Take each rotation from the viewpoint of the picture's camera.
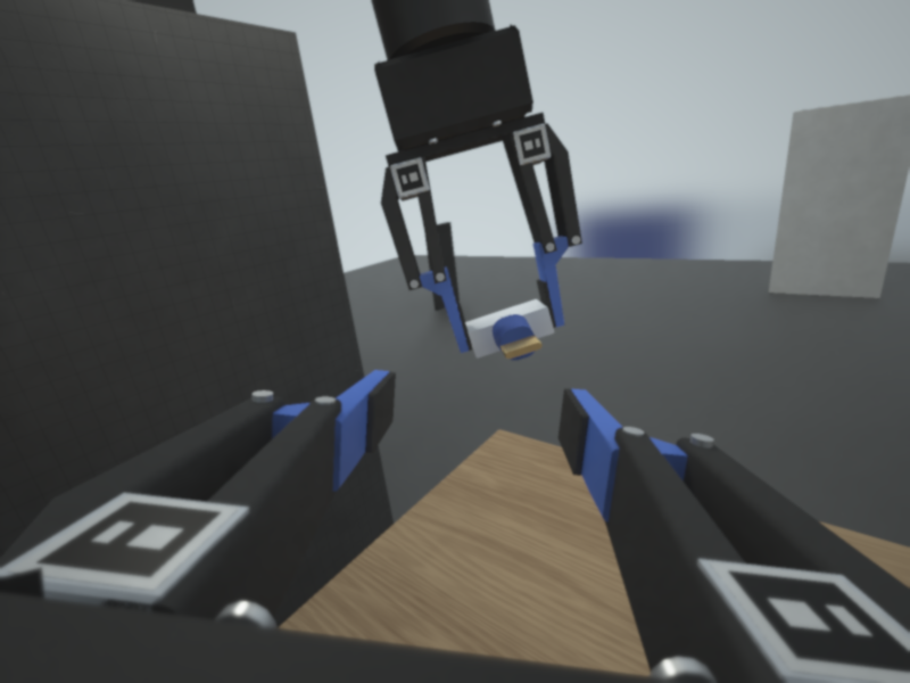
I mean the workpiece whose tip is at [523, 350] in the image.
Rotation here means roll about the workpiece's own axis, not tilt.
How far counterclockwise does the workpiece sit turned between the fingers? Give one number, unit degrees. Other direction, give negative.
3
